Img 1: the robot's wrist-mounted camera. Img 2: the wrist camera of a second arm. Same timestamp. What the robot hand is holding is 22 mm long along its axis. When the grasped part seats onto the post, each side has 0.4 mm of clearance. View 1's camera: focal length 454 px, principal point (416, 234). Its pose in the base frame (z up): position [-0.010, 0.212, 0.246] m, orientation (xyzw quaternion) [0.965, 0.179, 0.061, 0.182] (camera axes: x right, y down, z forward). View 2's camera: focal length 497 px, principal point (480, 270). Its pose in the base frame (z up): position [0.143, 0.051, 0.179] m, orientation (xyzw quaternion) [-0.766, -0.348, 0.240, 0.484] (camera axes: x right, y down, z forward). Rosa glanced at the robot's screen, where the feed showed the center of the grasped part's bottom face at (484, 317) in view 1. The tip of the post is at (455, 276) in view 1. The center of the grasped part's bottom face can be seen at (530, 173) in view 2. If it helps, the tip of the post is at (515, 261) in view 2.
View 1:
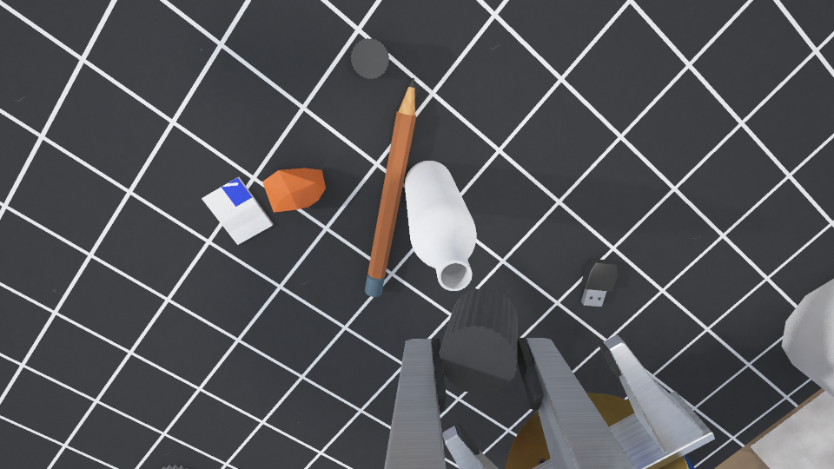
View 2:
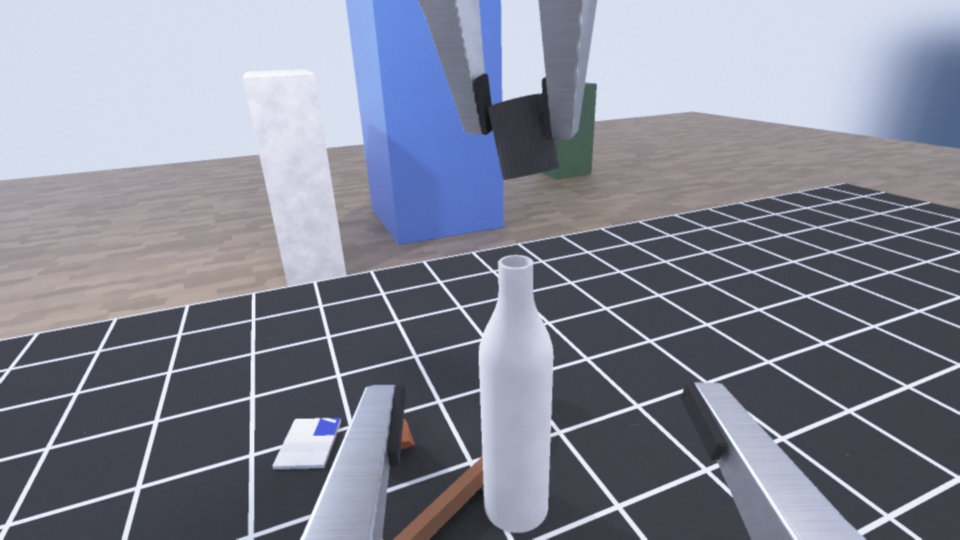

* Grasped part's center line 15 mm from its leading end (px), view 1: (479, 345)
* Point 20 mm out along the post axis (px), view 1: (464, 307)
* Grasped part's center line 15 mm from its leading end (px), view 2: (521, 124)
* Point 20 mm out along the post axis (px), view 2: (515, 203)
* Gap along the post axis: 0.0292 m
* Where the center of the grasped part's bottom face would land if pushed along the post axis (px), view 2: (529, 261)
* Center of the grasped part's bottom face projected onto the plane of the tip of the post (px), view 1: (467, 269)

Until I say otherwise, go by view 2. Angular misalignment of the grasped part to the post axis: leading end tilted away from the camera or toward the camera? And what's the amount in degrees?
11.5 degrees toward

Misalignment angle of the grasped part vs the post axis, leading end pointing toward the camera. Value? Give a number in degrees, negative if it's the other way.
11.5

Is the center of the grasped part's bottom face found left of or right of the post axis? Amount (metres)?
0.0047 m right

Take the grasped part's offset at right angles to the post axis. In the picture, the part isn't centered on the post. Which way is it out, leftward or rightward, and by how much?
Rightward, 4.7 mm

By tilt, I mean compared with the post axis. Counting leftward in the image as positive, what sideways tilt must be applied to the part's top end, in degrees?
-11.8°

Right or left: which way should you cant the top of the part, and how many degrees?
Right, 11.8 degrees
